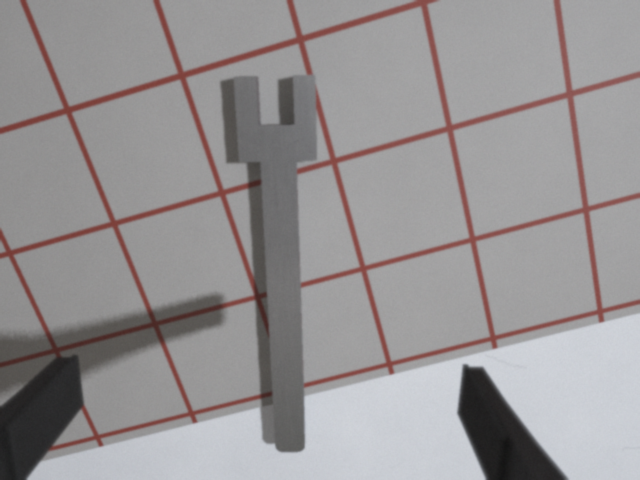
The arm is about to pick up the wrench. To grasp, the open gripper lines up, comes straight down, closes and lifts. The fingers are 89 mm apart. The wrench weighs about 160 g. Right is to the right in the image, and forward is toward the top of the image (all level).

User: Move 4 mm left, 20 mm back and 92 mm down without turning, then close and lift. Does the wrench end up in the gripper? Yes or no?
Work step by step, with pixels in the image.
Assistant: Open fingertips: (178, 303) and (387, 308)
Their height above the table: 5 mm
Way in: clear.
The fingers overlap it by 3 mm from their tips.
Width at the pads: 13 mm
Once gripped, the pads press on it head-on.
Weight: about 160 g
Center of mass: (283, 263), 19 mm horizontally from the middle of where it's gripped
The pads can hold that.
Answer: Yes

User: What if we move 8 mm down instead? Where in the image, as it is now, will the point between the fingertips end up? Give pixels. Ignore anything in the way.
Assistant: (274, 367)

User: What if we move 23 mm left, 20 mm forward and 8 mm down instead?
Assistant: (174, 291)

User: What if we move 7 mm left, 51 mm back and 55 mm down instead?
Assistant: (270, 422)

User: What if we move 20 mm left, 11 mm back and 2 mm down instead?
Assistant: (192, 420)

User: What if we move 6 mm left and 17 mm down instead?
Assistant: (255, 351)

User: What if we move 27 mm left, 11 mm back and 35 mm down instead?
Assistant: (194, 353)

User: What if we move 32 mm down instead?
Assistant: (280, 324)
